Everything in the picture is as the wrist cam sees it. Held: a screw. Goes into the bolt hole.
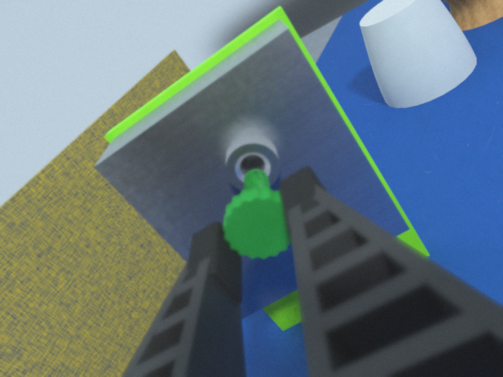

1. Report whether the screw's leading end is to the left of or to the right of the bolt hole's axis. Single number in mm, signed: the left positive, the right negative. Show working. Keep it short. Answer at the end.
Tip at [256, 179], bolt hole at [252, 168]
Gap along the axis ≈ 9.0 mm
Pushed straight in, it lands at [254, 167]
Its miss has a component of 2.0 px to the right
Scale that way ≈ 2.95 px/mm
Offset = 2.0 / 2.95 = 0.7 mm
=> -0.7
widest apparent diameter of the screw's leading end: 24 px
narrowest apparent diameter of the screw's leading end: 21 px
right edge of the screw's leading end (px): [268, 178]
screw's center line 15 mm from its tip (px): [258, 203]
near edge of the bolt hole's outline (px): [251, 157]
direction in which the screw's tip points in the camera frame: [-0.03, -0.47, 0.88]
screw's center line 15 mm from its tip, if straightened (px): [258, 203]
